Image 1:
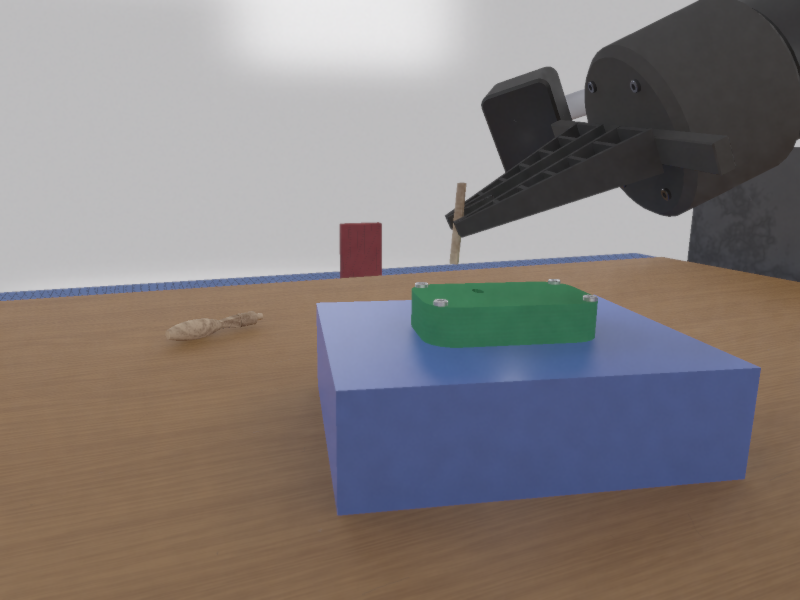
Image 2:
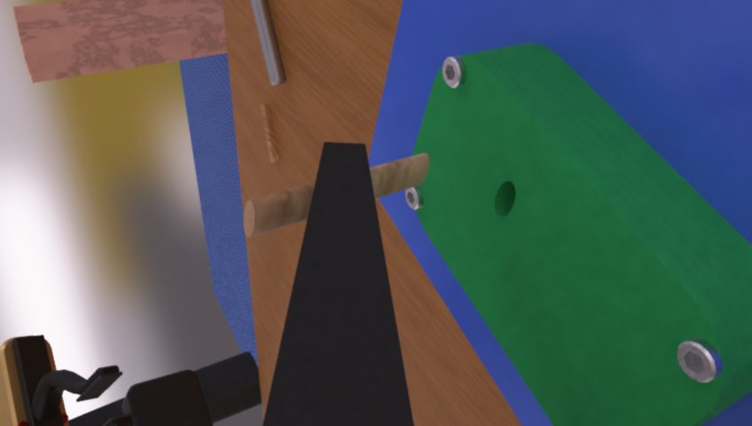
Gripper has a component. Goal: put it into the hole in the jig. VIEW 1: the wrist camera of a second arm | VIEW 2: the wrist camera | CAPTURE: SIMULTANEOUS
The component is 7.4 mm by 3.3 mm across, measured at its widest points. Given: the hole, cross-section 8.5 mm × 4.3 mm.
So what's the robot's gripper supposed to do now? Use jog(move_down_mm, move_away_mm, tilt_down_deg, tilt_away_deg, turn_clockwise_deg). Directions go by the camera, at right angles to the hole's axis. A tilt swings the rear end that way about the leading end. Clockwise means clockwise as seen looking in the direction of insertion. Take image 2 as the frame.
jog(9.0, -5.3, -1, 8, 0)

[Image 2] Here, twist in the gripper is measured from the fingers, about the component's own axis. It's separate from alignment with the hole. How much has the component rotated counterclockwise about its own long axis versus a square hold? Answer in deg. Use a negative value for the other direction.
-1.1

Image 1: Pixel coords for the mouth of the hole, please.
(477,291)

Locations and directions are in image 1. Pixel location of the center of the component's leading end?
(453,264)

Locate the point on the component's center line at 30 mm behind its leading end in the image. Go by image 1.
(461,190)

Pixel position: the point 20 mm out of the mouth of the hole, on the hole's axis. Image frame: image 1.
(479,243)

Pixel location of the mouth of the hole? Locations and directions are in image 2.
(504,199)

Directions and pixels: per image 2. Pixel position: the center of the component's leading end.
(420,169)

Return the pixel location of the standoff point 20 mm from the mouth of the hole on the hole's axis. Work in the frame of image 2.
(406,230)

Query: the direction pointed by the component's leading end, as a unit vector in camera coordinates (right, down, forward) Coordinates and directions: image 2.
[0.81, -0.26, 0.53]

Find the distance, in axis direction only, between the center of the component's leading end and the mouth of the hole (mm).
11.4 mm

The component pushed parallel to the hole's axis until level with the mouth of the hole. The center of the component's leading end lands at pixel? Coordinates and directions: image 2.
(474,155)

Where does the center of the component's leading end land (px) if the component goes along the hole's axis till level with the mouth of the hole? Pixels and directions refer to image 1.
(453,291)

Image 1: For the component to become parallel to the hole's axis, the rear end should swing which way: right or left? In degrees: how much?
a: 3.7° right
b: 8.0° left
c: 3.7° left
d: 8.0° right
c

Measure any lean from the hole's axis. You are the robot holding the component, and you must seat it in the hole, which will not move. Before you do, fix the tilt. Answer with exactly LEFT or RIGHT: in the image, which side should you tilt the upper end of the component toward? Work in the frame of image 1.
LEFT

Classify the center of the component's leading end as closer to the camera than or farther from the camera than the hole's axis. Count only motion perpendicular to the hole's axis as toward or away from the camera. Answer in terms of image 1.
closer

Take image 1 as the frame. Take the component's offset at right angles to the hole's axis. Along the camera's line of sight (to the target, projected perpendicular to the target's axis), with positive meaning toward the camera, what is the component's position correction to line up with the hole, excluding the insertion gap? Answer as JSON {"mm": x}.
{"mm": -2.2}
